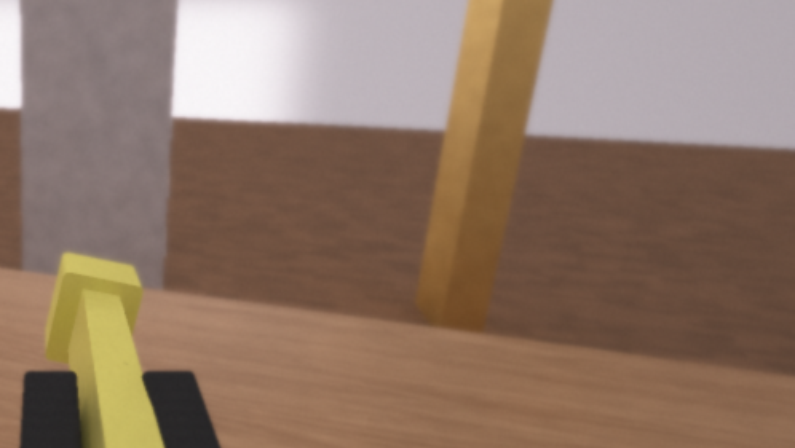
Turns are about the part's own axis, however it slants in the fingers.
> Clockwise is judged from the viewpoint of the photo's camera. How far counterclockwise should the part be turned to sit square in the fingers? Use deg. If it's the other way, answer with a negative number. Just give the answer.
12

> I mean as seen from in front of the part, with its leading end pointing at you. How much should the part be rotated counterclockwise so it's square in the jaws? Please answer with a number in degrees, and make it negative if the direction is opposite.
-12
